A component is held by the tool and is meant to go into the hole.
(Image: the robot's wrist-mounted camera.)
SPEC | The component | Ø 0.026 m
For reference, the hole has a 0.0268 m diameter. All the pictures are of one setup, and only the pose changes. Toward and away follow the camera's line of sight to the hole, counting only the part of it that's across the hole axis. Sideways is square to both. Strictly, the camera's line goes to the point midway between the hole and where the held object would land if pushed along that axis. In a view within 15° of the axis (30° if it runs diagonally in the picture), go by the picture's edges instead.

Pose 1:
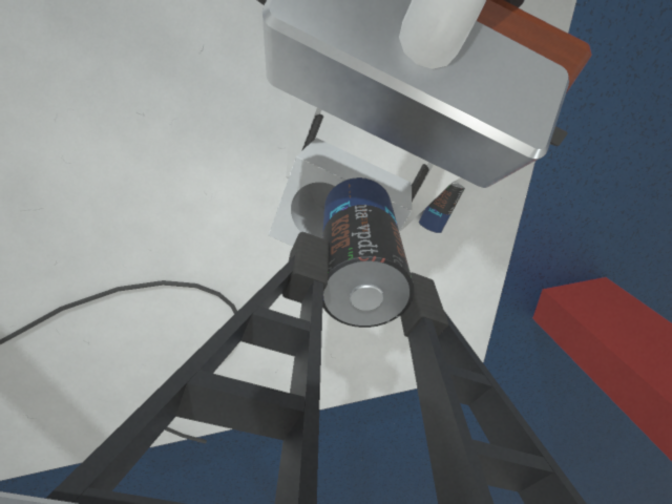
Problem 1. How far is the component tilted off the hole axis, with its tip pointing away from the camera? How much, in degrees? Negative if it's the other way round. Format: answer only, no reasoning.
-2
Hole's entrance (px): (321, 213)
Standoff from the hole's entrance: 5 mm

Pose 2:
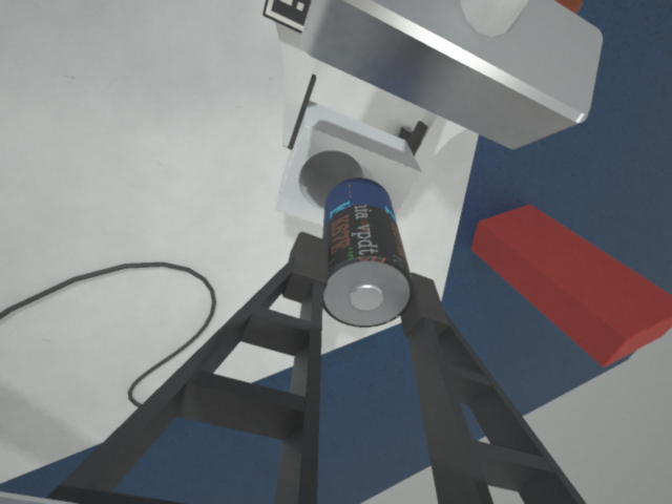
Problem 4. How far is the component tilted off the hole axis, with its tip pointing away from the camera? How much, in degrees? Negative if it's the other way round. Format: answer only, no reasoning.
2
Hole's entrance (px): (331, 182)
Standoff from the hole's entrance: 12 mm

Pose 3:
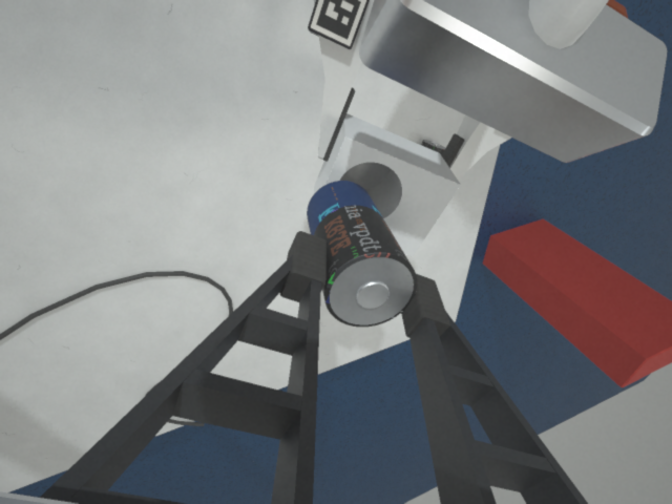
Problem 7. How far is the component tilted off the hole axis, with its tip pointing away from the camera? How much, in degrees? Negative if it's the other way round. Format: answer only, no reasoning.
1
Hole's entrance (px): (368, 194)
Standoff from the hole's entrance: 9 mm

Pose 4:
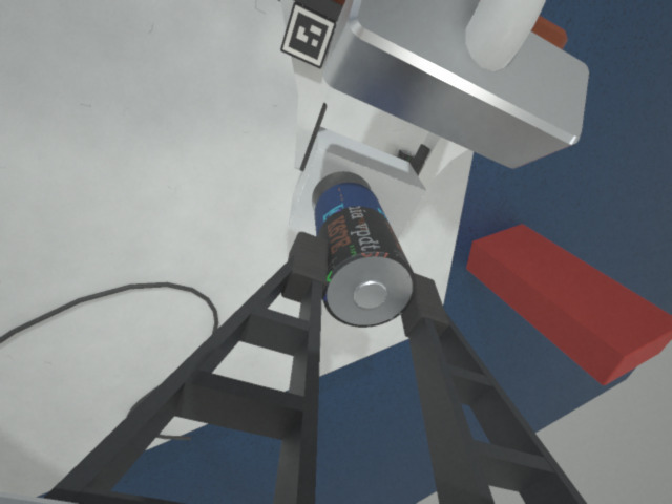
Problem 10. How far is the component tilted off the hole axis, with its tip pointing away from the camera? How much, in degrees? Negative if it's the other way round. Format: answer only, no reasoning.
1
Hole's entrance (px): (342, 200)
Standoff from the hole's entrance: 16 mm

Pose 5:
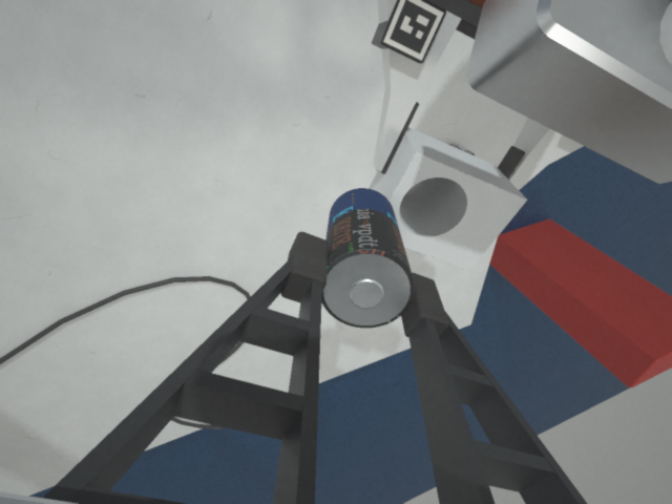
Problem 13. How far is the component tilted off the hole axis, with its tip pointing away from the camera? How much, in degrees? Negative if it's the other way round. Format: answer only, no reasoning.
7
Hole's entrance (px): (433, 208)
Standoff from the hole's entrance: 3 mm

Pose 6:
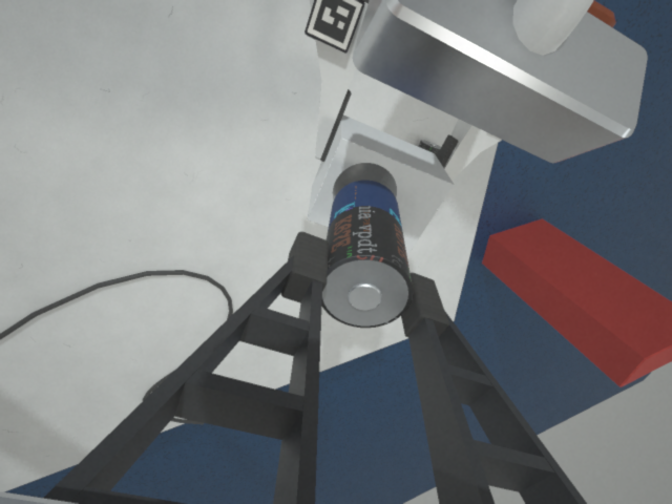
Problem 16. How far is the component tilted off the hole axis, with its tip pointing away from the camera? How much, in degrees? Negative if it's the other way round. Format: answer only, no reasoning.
2
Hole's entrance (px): (364, 193)
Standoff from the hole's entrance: 12 mm

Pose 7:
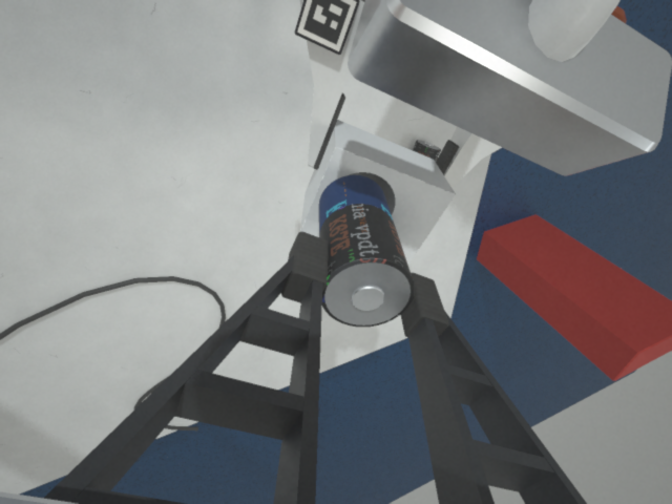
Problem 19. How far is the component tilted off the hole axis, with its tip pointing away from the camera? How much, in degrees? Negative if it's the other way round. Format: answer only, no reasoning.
-1
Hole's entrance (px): (361, 204)
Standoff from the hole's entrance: 1 mm

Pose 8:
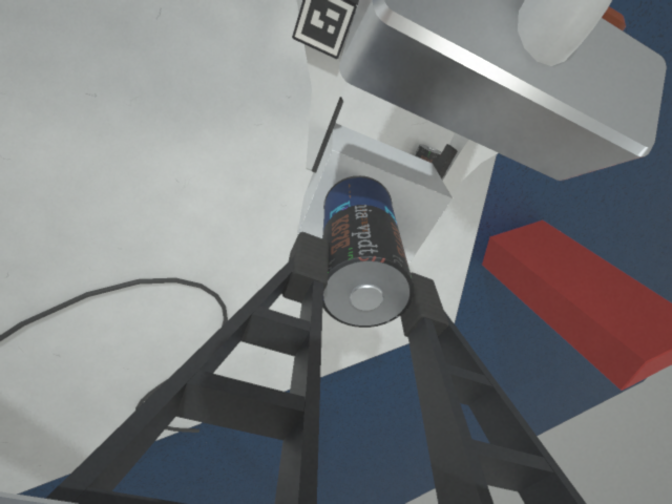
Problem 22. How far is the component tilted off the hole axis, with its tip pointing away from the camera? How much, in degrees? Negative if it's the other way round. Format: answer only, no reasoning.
0
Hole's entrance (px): (357, 207)
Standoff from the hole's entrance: 1 mm
